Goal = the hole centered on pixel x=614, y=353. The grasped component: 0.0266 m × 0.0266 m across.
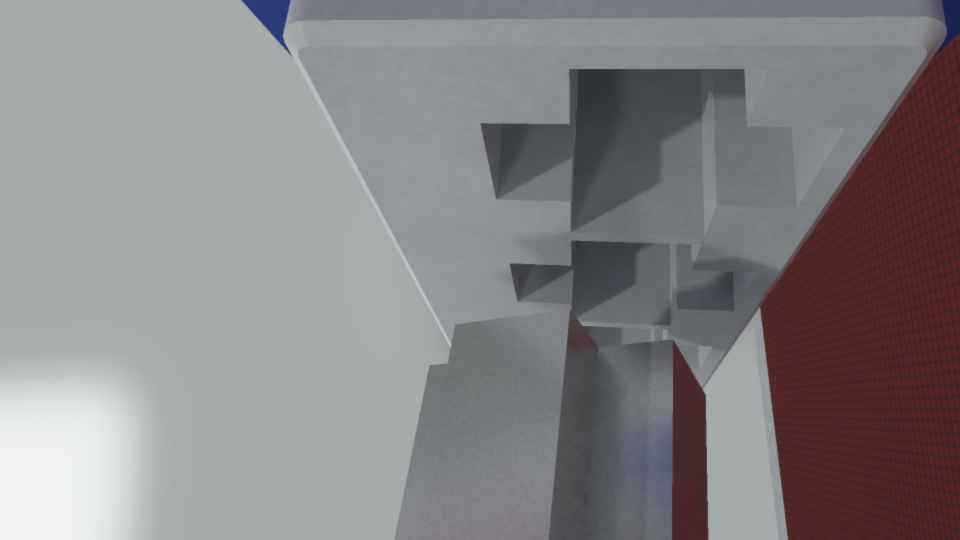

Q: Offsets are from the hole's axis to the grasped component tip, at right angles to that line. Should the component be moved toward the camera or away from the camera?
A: away from the camera

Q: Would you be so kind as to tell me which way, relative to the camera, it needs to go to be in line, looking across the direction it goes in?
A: Away from the camera

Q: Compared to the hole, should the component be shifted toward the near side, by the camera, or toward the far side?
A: Toward the far side, 41.3 mm.

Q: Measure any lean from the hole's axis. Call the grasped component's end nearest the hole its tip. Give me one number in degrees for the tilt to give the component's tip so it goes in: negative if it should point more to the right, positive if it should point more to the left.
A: +1.8°

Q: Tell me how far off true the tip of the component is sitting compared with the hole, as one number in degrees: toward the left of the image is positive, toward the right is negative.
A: -1.8°

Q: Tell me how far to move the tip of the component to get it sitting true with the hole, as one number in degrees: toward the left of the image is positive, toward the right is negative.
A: 1.8°

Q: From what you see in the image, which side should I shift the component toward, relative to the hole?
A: The right

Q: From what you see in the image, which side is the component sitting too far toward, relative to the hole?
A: The left

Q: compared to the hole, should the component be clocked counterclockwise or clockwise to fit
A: clockwise

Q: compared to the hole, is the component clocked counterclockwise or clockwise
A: counterclockwise

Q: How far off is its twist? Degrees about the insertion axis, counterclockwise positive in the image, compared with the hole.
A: +22.4

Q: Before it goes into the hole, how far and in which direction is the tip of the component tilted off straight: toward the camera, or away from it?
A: 12.3° away from the camera
